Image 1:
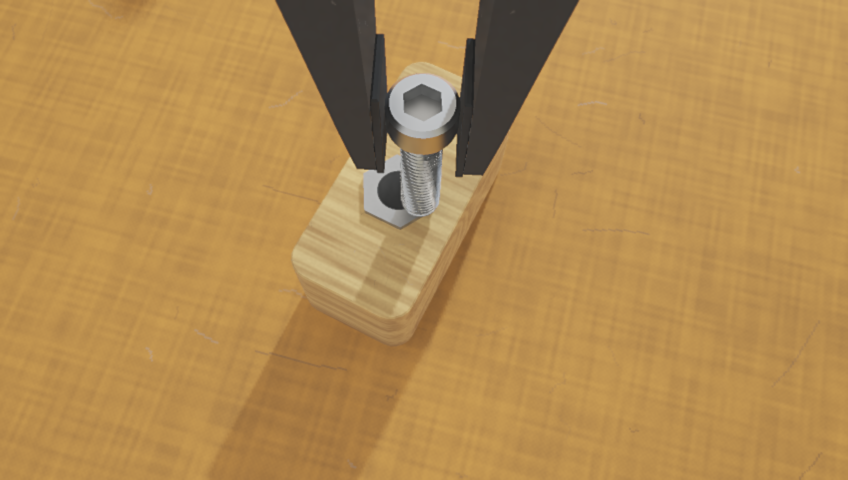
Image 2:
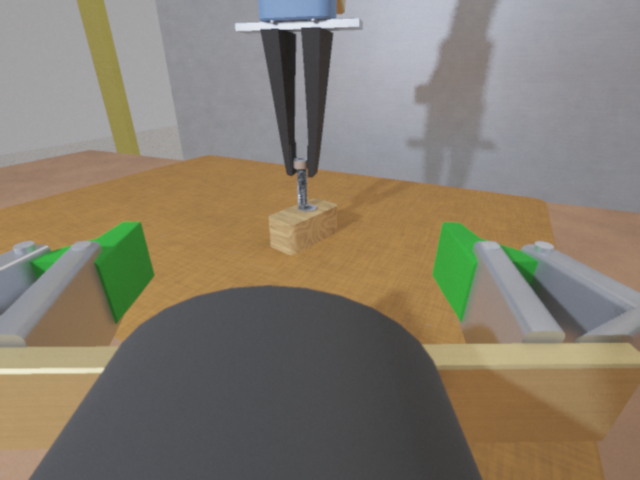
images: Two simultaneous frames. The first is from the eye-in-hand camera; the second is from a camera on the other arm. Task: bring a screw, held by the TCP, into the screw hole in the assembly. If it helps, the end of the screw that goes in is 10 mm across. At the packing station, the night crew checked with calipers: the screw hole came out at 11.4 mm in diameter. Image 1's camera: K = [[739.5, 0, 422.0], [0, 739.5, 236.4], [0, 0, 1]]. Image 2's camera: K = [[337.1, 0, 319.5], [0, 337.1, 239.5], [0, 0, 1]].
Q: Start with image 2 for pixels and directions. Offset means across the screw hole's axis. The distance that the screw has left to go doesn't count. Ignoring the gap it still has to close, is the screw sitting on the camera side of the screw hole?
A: No
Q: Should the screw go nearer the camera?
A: Yes
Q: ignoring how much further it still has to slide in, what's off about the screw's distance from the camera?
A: it's too far
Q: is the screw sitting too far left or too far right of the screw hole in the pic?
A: too far left
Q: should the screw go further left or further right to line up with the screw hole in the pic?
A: further right
